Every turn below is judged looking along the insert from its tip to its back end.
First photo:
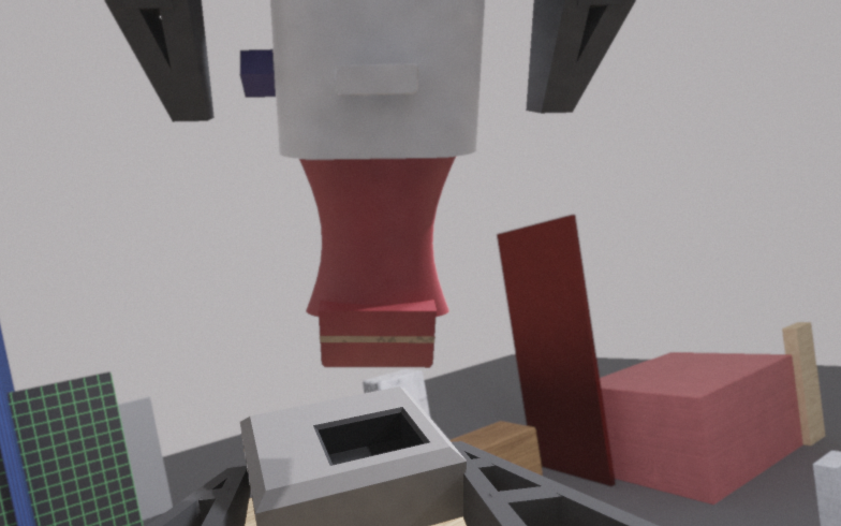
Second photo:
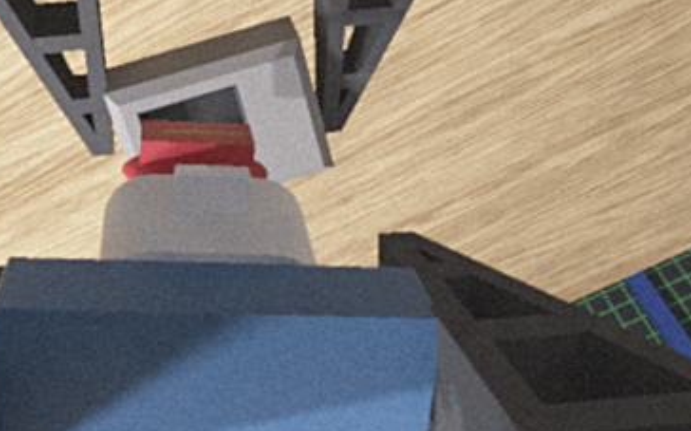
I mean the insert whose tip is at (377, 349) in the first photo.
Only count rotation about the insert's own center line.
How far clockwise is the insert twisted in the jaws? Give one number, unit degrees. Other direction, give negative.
-7

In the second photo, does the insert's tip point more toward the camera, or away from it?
away
